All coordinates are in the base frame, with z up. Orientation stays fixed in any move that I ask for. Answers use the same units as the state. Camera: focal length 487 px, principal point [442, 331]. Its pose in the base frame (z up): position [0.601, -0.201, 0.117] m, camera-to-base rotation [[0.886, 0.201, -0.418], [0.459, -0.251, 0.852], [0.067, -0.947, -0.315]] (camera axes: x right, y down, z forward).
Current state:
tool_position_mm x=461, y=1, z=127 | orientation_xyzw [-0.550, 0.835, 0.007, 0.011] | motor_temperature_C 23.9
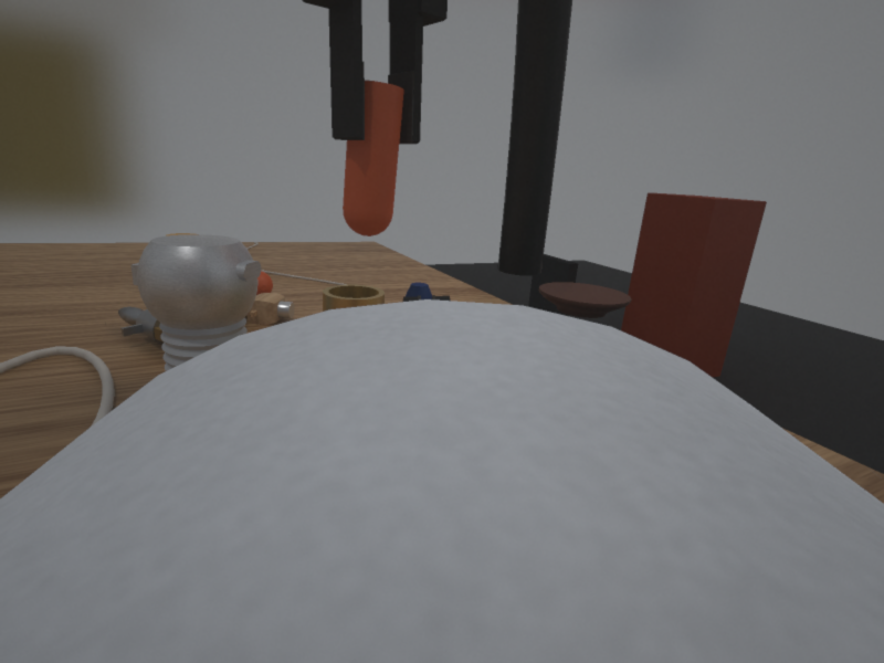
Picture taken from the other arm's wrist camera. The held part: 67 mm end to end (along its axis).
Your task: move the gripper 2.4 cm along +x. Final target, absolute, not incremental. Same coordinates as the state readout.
x=485, y=1, z=127
